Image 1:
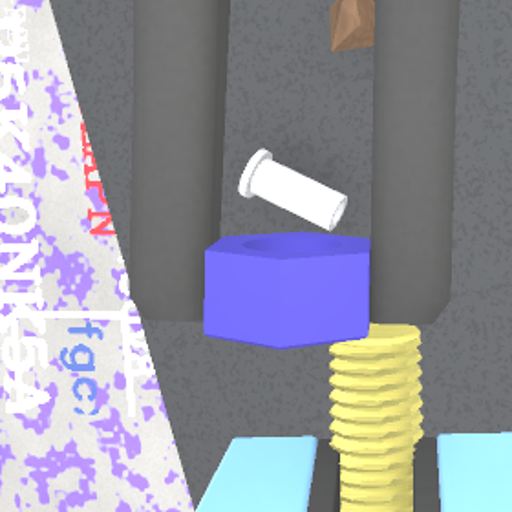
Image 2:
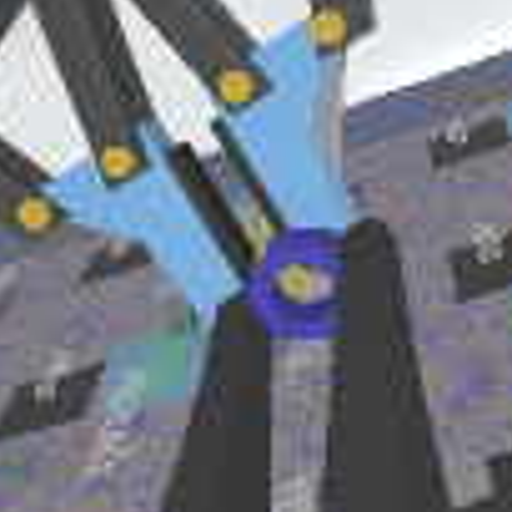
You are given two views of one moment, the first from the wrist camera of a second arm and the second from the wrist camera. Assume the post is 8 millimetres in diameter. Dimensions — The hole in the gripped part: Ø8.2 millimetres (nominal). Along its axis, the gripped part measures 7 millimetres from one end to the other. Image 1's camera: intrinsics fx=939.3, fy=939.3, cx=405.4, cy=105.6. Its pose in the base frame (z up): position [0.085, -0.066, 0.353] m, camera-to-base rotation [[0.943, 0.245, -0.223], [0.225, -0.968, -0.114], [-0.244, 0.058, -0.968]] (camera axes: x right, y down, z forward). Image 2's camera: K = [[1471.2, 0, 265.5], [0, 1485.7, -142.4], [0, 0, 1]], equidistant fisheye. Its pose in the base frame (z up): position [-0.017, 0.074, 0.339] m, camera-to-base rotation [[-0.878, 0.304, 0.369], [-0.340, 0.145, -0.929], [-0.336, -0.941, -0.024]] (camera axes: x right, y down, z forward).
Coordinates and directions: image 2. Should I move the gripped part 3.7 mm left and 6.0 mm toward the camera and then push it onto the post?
No. That move goes the wrong way. Swing the gripped part's back end 3 deg right, pivoting on its leading end. Shift the gripped part 3.7 mm left and 6.0 mm away from the camera. Then push it straight on.
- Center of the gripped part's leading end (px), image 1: (291, 327)
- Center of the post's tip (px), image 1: (374, 329)
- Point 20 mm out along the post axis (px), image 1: (370, 93)
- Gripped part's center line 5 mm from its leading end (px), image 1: (292, 266)
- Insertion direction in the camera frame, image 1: [0.02, 1.00, -0.02]
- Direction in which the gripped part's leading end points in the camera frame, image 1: [-0.01, 1.00, 0.01]
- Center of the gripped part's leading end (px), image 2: (307, 273)
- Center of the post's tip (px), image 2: (275, 308)
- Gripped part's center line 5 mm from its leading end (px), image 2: (304, 288)
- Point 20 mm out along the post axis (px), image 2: (265, 377)
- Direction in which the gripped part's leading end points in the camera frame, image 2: [0.11, -0.12, 0.99]
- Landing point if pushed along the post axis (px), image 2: (308, 270)
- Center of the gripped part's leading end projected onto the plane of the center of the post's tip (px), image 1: (291, 337)
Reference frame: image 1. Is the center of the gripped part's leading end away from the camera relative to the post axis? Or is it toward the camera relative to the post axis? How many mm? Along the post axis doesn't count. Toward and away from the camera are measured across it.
Toward, 1.7 mm
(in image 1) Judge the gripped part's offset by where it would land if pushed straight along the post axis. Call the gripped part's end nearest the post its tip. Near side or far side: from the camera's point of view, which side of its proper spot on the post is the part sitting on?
Near side
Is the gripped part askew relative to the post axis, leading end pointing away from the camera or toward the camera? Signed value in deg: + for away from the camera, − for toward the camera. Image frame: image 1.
+2
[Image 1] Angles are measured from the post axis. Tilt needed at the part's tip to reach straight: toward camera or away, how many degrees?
Toward, 2°
